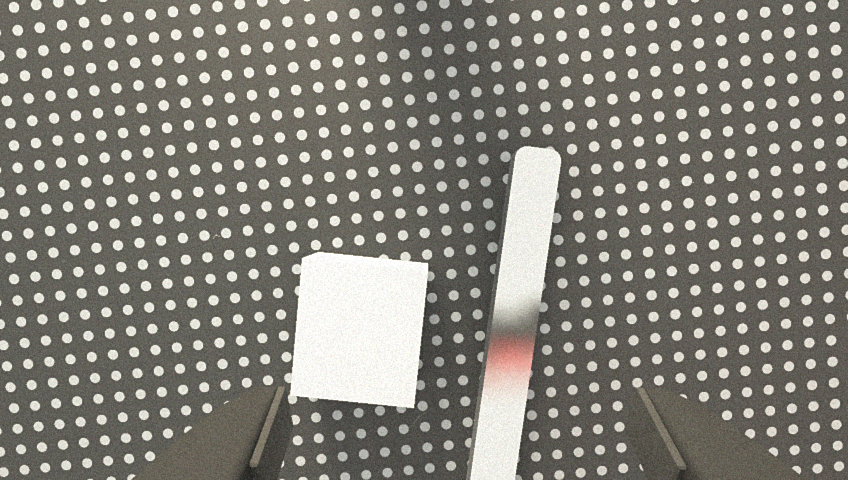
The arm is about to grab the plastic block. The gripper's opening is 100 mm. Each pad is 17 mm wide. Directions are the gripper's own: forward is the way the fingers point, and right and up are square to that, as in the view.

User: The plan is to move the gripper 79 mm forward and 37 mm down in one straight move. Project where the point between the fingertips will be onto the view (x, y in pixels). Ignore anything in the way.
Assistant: [446, 331]

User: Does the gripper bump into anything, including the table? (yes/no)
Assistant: yes
